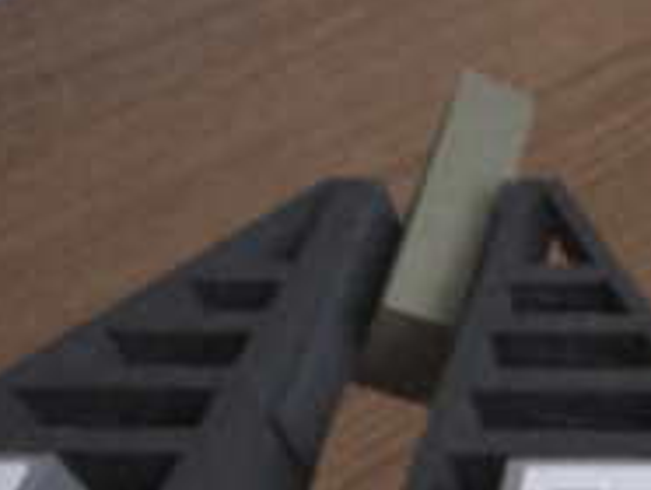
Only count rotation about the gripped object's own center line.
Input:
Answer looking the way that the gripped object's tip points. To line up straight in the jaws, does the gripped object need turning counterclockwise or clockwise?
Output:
counterclockwise
